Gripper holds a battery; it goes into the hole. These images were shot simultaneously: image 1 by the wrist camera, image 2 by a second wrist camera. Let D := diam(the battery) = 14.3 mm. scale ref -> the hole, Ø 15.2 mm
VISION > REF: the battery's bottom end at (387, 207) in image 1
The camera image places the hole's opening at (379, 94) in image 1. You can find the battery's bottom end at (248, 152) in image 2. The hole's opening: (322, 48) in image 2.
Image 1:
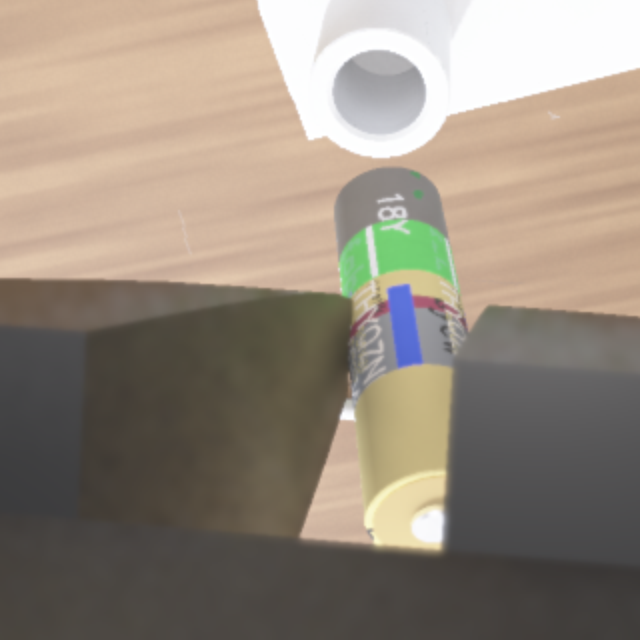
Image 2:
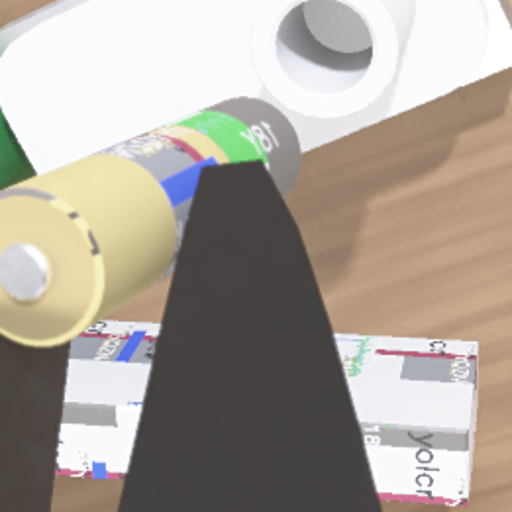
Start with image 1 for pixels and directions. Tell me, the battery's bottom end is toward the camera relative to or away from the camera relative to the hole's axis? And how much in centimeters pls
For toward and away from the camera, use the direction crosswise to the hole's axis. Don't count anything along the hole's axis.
toward, 0.23 cm
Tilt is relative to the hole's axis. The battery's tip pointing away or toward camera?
toward
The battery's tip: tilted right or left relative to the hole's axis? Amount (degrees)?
left, 9°
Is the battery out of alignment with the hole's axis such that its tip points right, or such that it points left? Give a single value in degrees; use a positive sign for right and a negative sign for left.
-9
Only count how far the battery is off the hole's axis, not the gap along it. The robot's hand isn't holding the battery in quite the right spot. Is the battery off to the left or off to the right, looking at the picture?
It's off to the right.
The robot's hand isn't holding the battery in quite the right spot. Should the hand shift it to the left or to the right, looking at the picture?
It should shift it to the left.
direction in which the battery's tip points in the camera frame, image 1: [-0.15, -0.60, 0.78]
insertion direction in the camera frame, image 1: [-0.01, -0.47, 0.88]
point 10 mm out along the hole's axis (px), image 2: (311, 67)
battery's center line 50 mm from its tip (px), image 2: (28, 268)
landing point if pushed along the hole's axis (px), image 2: (305, 63)
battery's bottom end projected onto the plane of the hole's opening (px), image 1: (398, 83)
